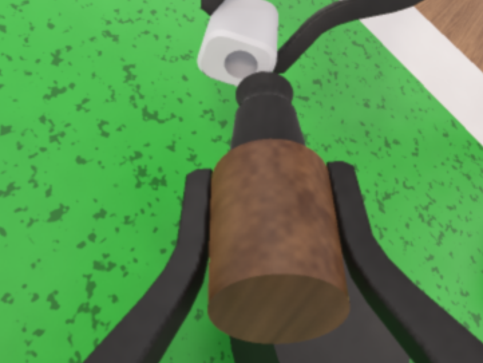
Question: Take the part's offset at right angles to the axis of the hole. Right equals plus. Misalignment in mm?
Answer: 6.7 mm

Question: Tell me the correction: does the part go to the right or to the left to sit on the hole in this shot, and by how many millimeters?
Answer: To the left, 6.7 millimeters

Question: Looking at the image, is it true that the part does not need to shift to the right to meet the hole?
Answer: Yes

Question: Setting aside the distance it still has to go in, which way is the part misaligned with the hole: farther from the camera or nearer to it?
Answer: Farther

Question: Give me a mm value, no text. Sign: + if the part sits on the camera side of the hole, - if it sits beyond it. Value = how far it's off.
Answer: -4.0

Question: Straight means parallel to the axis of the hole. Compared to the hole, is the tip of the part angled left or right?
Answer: Left.
